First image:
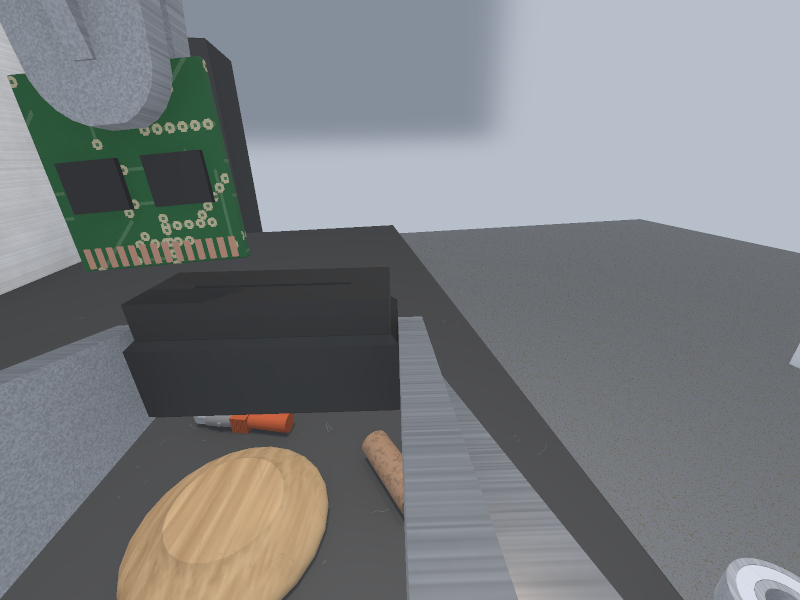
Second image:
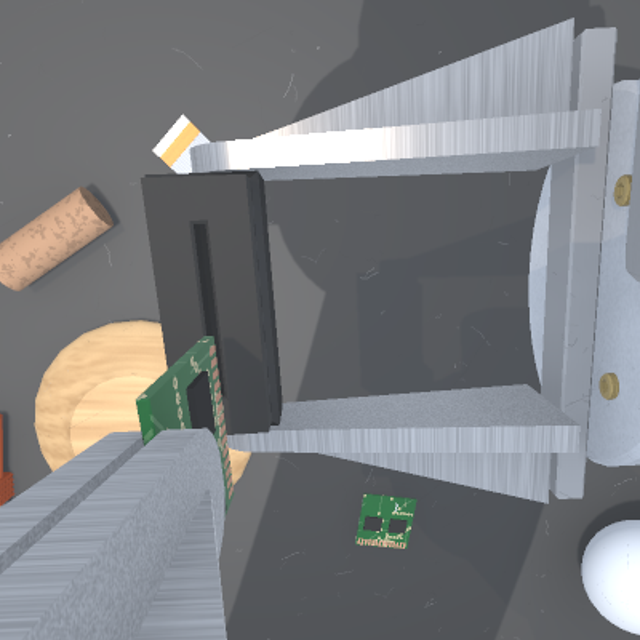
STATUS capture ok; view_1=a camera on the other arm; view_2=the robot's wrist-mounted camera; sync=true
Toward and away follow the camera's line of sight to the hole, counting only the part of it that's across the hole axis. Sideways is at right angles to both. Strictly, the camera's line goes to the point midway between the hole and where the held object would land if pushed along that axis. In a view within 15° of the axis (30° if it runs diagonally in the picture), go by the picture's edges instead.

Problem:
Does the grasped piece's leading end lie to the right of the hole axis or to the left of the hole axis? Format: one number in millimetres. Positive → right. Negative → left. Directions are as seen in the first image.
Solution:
-16

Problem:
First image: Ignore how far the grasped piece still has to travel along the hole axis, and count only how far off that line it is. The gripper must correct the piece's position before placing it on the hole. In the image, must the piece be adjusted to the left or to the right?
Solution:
To the right

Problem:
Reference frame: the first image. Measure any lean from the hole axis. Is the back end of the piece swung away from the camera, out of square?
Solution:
Yes

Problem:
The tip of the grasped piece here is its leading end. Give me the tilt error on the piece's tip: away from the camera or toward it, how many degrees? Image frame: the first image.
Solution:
Toward the camera, 6°

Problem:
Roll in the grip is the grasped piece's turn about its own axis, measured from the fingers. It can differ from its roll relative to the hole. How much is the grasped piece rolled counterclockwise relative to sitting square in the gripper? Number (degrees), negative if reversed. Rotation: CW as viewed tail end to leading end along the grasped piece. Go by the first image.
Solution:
0

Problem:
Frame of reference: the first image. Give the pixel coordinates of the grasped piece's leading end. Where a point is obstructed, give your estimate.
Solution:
(169, 263)

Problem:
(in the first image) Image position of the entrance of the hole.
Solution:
(271, 283)

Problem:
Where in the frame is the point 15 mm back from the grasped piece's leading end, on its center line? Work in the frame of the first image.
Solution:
(141, 177)

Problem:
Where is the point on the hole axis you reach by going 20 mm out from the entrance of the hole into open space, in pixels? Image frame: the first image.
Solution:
(250, 171)

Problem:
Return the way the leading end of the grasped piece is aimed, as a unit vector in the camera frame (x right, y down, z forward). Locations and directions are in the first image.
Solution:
[0.09, 0.94, 0.33]

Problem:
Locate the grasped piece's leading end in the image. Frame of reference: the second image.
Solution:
(220, 418)

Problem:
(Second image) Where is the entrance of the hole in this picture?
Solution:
(209, 314)

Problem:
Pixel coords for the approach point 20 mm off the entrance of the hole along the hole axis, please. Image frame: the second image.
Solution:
(184, 331)

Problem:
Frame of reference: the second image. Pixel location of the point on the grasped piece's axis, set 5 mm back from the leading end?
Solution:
(213, 430)

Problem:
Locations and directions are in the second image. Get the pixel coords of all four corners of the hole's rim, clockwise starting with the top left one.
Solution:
(192, 223), (204, 223), (224, 396), (213, 397)

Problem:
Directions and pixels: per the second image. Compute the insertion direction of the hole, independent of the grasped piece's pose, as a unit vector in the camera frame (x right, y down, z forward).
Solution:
[-0.09, -0.26, 0.96]

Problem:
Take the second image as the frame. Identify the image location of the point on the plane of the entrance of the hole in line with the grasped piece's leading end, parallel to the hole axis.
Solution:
(224, 411)

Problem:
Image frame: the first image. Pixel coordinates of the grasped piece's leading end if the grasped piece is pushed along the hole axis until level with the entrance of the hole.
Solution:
(176, 287)
